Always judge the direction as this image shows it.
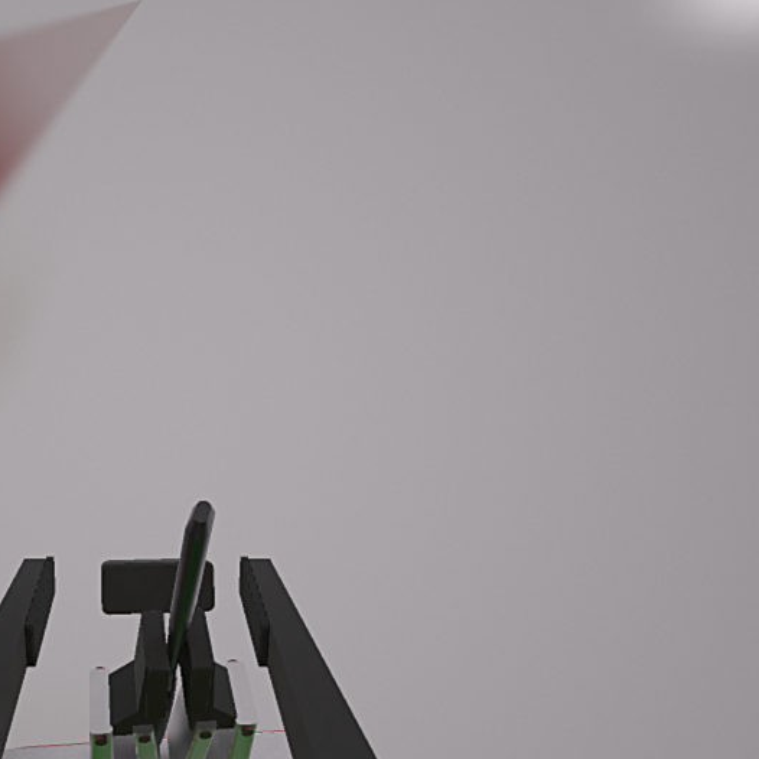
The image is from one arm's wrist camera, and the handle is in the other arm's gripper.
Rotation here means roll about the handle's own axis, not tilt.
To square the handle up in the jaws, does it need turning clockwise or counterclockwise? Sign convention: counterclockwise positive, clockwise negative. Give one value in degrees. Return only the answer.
22.7
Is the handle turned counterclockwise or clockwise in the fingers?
clockwise
